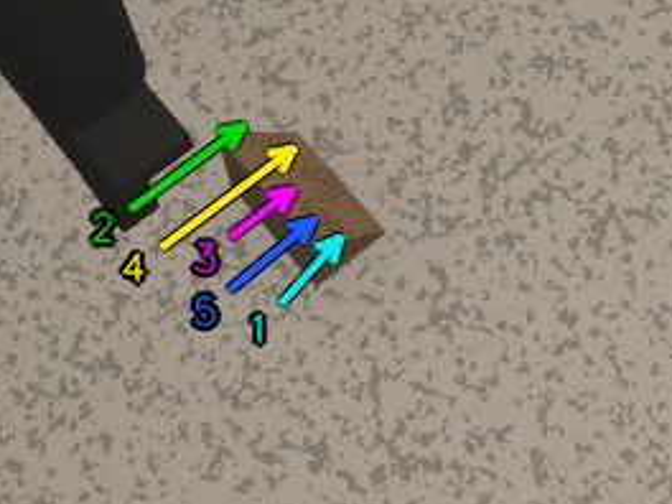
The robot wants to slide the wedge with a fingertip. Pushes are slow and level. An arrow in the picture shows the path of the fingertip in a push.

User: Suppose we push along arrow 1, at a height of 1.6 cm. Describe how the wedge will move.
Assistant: It slides, and turns counterclockwise by about 35° (seen from above).
